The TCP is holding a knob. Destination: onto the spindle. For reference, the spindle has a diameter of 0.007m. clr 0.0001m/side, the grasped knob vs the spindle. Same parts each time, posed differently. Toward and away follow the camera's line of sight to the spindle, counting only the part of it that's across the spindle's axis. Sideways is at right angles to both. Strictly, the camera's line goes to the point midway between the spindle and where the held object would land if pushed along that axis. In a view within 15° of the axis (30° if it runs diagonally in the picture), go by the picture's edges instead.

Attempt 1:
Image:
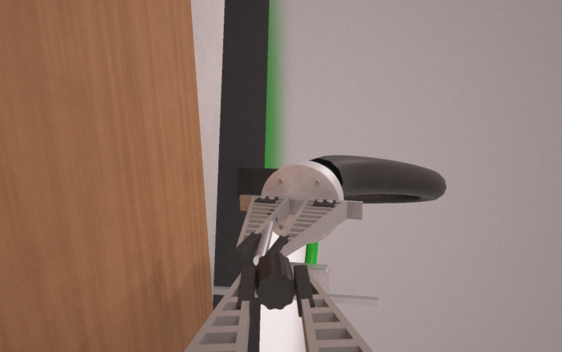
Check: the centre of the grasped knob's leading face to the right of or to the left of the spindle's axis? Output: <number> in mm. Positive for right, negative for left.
8.0
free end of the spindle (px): [259, 261]
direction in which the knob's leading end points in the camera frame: [-0.08, -0.21, 0.97]
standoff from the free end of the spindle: 9.1 mm

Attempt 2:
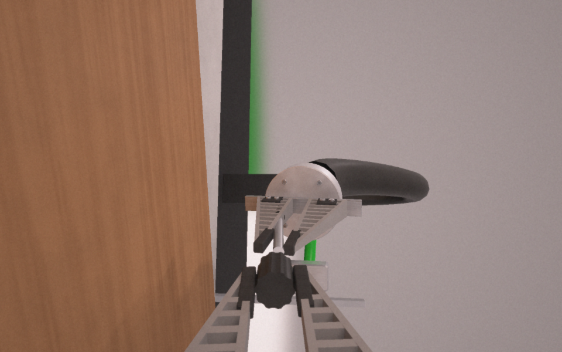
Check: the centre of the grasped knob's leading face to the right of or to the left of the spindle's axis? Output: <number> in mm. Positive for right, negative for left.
-1.4
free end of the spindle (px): [278, 252]
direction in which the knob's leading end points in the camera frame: [0.00, -0.16, 0.99]
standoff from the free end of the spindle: 26.0 mm

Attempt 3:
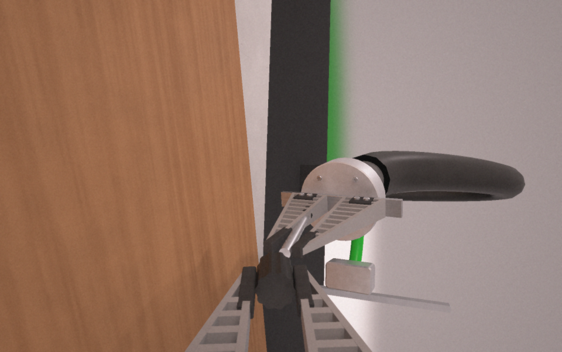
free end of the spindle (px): [284, 253]
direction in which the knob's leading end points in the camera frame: [-0.03, -0.18, 0.98]
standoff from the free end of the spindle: 21.8 mm

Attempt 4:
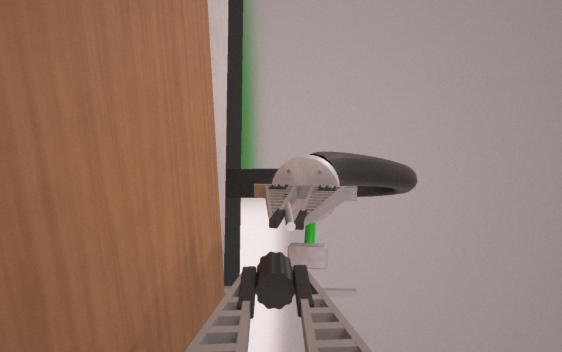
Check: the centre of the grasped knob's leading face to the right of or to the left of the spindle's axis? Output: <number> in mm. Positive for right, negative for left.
-12.3
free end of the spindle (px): [290, 226]
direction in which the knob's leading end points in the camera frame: [-0.03, -0.18, 0.98]
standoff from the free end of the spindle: 65.1 mm

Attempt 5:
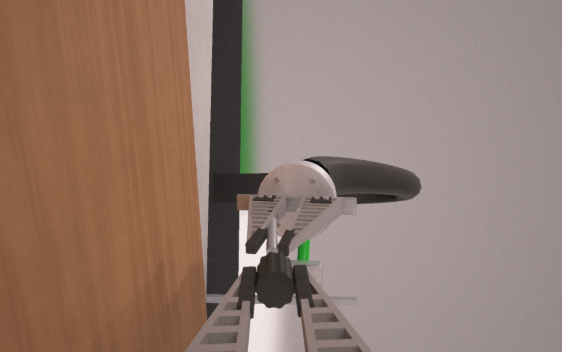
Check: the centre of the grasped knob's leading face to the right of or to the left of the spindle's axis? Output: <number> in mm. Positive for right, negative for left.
1.4
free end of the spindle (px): [272, 252]
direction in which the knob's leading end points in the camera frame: [-0.03, -0.15, 0.99]
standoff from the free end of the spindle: 17.8 mm

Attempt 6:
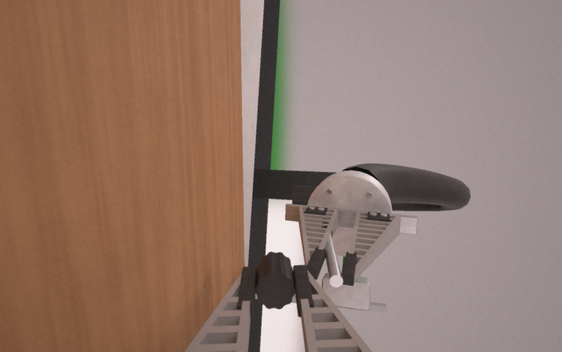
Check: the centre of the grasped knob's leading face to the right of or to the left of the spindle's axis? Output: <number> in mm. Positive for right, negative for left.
-32.0
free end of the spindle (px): [336, 281]
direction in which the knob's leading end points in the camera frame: [-0.03, -0.18, 0.98]
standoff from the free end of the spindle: 2.8 mm

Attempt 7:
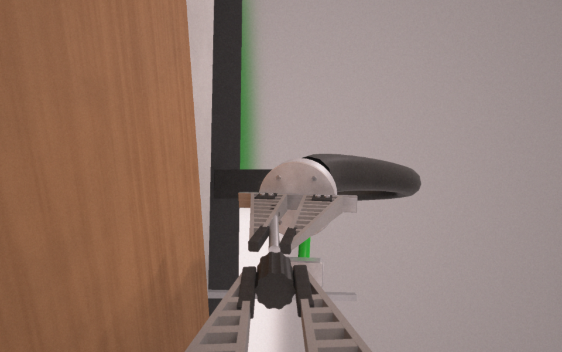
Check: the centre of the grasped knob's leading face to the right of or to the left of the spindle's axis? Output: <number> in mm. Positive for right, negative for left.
0.0
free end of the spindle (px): [274, 250]
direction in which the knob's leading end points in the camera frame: [-0.03, -0.18, 0.98]
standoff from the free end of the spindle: 20.9 mm
